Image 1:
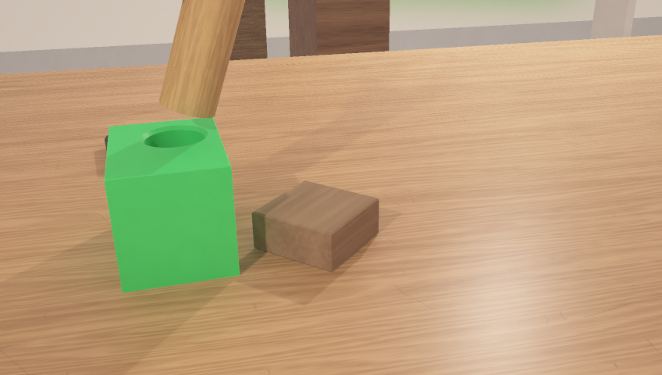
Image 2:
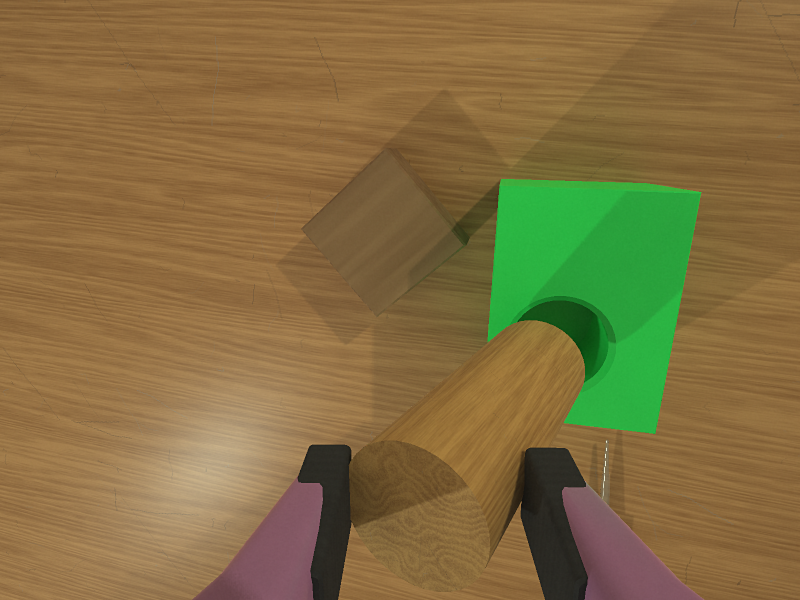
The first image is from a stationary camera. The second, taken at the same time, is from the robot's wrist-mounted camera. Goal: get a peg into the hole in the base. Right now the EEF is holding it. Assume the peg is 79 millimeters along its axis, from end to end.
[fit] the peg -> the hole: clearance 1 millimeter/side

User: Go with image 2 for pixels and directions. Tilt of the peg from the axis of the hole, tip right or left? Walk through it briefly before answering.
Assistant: Tip at (534, 366)
50 mm back along its center line: (472, 441)
If it were straight, that would be at (547, 456)
The difference has a component of 71.0 px left
At about 4.55 px/mm, that's 71.0 / 4.55 = 15.6 mm
Its rear end leans asin(15.6 / 50) = 18° that way, so its tip points right
Answer: right
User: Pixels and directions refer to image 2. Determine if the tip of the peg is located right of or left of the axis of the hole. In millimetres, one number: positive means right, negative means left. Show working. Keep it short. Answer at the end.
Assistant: Tip at (534, 366), hole at (558, 347)
Gap along the axis ≈ 14.2 mm
Pushed straight in, it lands at (532, 350)
Its miss has a component of 26.3 px left
Scale that way ≈ 3.09 px/mm
Offset = 26.3 / 3.09 = 8.5 mm
Answer: -8.5
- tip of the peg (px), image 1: (187, 108)
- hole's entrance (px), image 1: (174, 135)
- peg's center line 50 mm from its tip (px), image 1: (210, 15)
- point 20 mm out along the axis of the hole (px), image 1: (170, 99)
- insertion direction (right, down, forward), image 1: [0.01, 0.91, 0.40]
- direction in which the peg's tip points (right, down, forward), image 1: [-0.30, 0.91, 0.30]
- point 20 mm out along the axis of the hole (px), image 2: (565, 371)
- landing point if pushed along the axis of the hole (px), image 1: (189, 133)
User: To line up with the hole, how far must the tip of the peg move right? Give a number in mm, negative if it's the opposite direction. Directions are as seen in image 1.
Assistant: -8.3
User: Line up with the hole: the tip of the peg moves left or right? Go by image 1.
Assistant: left
